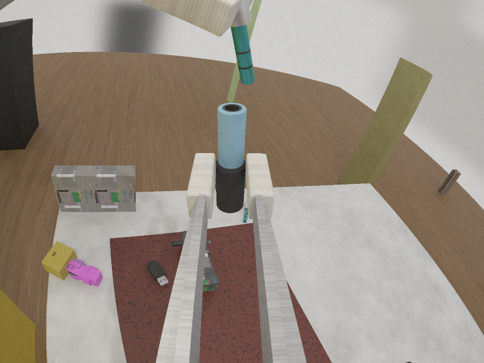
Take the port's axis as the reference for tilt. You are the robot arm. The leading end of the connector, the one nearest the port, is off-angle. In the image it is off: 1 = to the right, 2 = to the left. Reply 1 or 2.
1
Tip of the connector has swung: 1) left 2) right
2
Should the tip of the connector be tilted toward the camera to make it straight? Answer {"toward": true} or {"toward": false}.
{"toward": true}
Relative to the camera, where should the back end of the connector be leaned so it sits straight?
Away from the camera
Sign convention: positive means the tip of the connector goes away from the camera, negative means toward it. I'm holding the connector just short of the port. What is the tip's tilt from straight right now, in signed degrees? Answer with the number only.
16
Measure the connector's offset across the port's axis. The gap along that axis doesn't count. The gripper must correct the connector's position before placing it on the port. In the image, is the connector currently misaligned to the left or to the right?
To the right
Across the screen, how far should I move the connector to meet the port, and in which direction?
7 mm to the left
